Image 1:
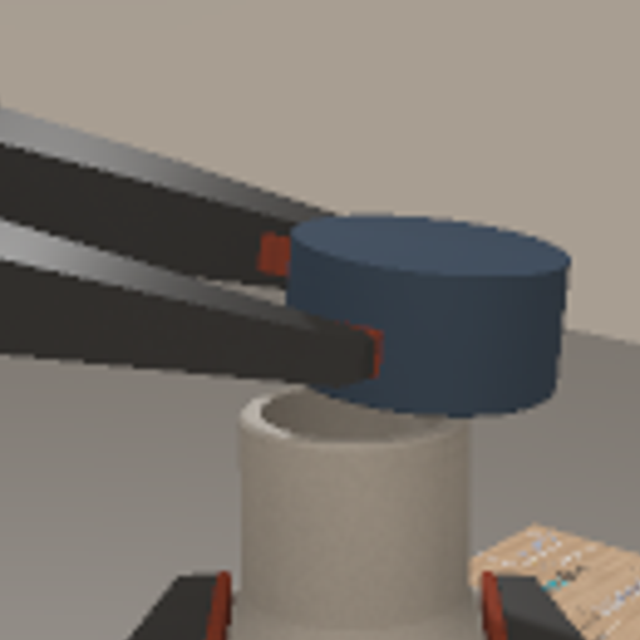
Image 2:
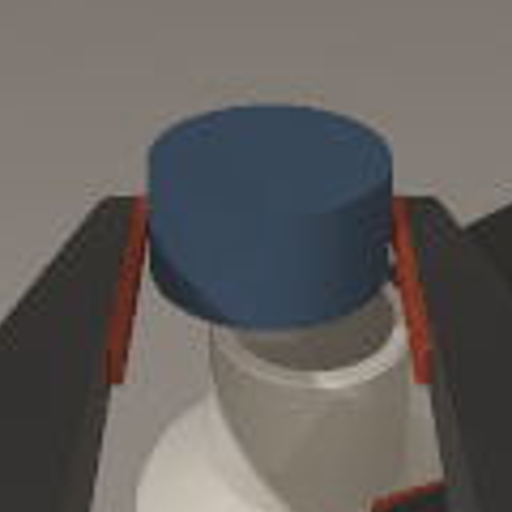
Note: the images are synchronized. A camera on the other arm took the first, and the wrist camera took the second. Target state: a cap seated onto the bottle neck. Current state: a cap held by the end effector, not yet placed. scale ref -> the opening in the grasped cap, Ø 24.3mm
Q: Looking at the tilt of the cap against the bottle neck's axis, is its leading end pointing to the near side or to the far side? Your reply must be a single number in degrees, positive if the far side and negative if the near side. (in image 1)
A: 2

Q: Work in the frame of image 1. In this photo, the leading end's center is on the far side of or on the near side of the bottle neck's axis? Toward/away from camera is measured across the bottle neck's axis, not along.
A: Far side

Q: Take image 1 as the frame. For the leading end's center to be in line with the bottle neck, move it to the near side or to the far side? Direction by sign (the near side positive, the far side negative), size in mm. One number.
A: 2.2
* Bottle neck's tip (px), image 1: (354, 410)
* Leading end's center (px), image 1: (418, 373)
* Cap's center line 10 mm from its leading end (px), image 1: (427, 279)
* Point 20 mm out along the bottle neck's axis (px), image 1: (353, 217)
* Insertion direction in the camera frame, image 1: [0.01, 0.99, 0.13]
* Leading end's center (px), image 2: (269, 262)
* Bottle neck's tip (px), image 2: (311, 313)
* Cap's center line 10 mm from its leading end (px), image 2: (269, 185)
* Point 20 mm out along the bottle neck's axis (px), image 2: (316, 163)
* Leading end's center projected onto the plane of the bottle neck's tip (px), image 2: (269, 286)
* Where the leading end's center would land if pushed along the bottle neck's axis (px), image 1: (418, 404)
